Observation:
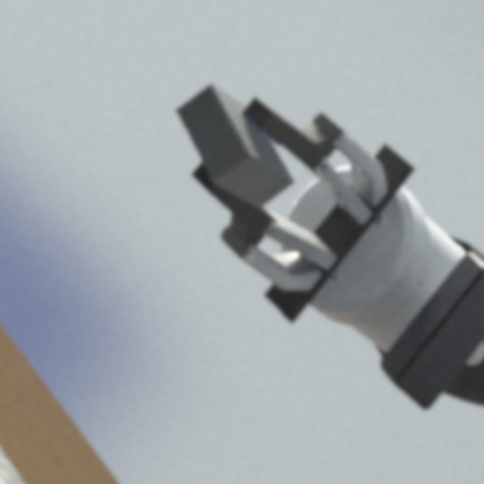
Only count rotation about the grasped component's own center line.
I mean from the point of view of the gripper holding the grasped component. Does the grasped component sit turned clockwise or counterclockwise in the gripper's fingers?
Counterclockwise
